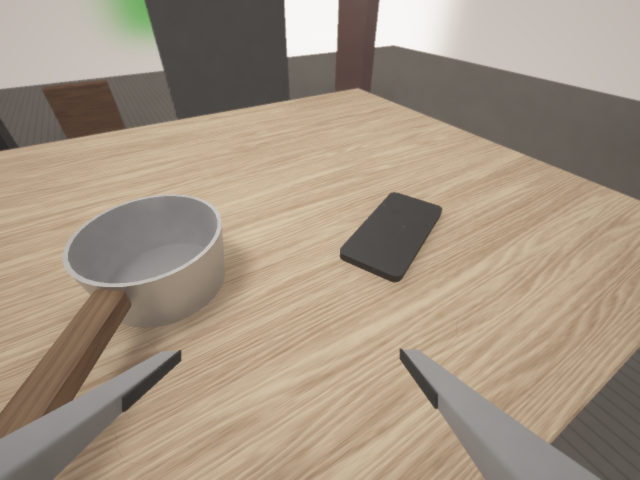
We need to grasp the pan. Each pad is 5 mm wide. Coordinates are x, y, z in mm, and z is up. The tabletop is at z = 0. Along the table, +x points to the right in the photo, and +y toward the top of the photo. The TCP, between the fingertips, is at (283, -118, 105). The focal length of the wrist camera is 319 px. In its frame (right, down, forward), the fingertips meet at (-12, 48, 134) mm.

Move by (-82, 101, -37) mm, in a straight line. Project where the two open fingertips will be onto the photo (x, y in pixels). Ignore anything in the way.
(128, 254) and (253, 253)

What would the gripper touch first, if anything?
Nothing

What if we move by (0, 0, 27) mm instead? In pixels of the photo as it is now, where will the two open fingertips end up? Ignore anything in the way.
(161, 316) and (411, 314)

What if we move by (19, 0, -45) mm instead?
(242, 403) and (420, 401)

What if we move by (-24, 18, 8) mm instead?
(135, 307) and (340, 306)

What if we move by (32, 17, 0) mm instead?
(263, 321) and (460, 320)

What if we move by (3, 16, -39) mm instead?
(217, 365) and (386, 364)

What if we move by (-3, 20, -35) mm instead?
(205, 356) and (375, 354)

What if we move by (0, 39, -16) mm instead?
(213, 303) and (380, 303)

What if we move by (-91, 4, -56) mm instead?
(41, 404) and (212, 402)
